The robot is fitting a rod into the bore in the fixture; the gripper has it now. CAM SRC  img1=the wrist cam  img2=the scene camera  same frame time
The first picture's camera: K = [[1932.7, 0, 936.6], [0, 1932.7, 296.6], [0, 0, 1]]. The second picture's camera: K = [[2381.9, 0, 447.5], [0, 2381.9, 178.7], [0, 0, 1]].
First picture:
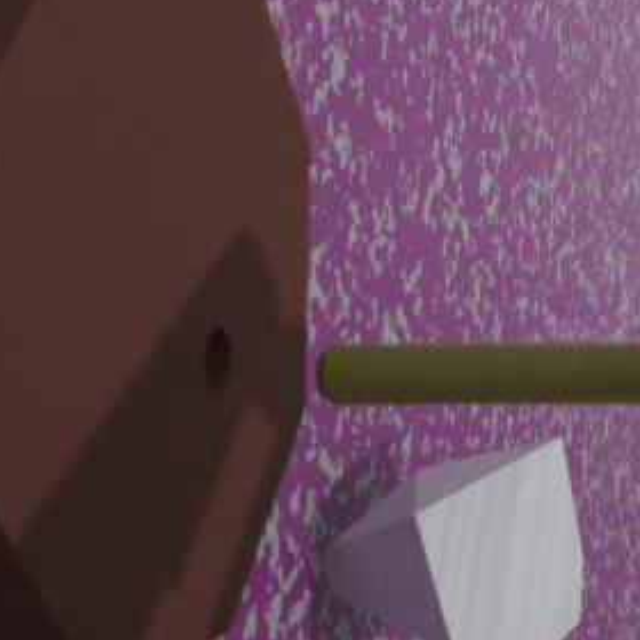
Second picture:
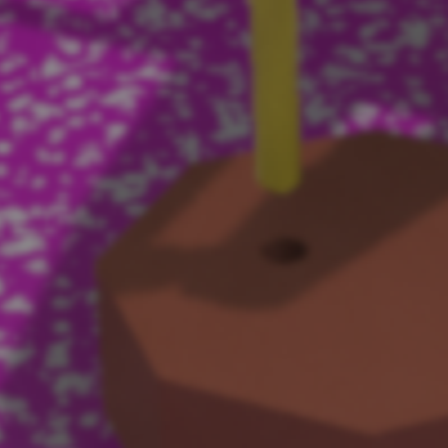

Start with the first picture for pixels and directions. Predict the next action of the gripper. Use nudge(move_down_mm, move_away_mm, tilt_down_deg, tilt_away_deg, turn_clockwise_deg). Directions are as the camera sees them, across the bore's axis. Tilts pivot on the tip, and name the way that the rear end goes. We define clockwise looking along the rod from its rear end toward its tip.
nudge(-0.9, -0.3, 2, -2, 0)

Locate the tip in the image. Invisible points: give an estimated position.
(321, 374)

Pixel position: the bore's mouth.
(218, 360)

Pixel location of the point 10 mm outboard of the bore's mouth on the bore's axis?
(344, 364)

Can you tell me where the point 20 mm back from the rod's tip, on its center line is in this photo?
(575, 373)

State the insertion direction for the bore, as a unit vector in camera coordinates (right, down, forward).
[-1.00, -0.03, 0.02]

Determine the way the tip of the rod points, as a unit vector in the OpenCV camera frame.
[-1.00, 0.00, -0.01]

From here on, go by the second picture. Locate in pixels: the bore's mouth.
(284, 250)

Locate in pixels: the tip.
(279, 184)

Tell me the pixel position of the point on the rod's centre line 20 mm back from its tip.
(273, 24)

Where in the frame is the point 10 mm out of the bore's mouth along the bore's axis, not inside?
(283, 173)

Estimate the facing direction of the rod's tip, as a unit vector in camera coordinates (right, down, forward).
[-0.01, 0.84, 0.54]

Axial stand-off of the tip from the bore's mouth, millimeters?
8.2 mm

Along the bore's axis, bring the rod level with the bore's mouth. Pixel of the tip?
(279, 247)

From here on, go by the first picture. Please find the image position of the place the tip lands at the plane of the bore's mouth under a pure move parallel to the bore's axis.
(219, 371)
